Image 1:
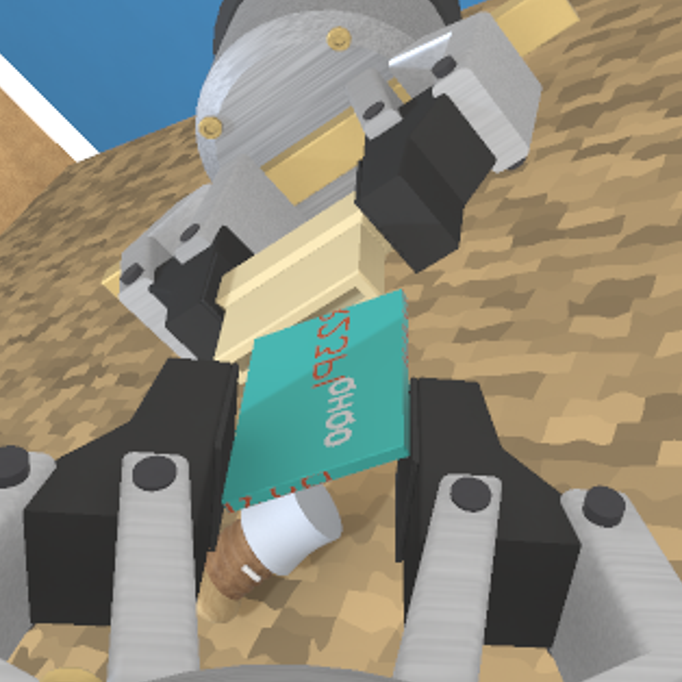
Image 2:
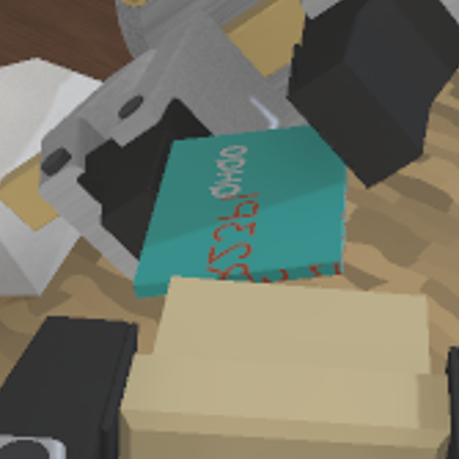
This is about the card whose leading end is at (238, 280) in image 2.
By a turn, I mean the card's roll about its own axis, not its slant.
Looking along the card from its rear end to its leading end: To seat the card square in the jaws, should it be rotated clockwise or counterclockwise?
Clockwise
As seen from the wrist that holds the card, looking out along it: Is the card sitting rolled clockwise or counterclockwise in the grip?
Counterclockwise
